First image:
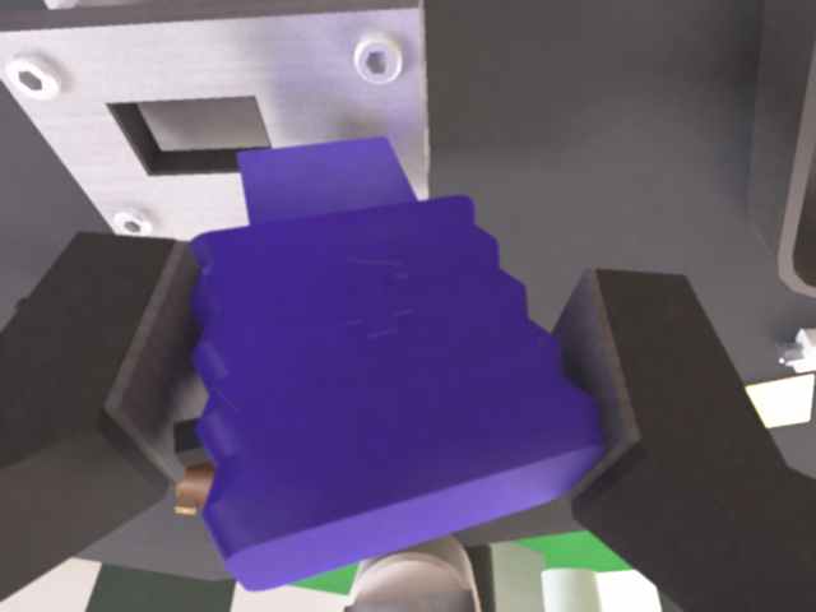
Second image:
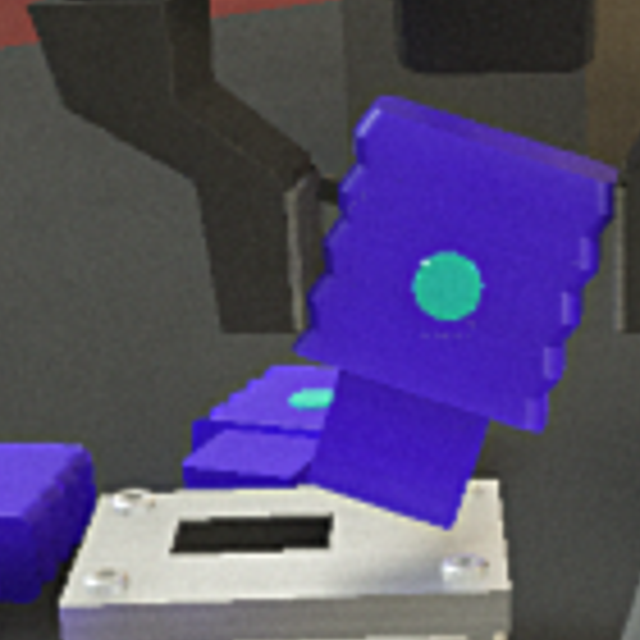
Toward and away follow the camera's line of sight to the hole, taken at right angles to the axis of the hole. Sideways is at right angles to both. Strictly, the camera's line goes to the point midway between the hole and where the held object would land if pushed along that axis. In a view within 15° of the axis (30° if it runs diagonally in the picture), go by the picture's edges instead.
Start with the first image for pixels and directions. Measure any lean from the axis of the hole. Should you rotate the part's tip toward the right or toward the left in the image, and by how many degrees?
Toward the right, 16°
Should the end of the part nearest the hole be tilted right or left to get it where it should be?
right
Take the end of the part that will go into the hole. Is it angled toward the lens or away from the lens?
Away from the lens
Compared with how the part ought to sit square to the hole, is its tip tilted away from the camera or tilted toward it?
Away from the camera
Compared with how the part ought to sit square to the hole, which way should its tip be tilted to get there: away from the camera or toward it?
Toward it
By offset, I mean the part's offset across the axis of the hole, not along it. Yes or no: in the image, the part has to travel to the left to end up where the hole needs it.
Yes
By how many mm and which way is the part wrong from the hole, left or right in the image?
17 mm right
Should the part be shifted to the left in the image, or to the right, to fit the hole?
It should be shifted to the left.
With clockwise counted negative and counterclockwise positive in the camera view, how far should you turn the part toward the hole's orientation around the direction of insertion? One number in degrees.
+8°
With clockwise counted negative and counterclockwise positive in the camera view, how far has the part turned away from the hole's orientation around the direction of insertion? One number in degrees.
-8°
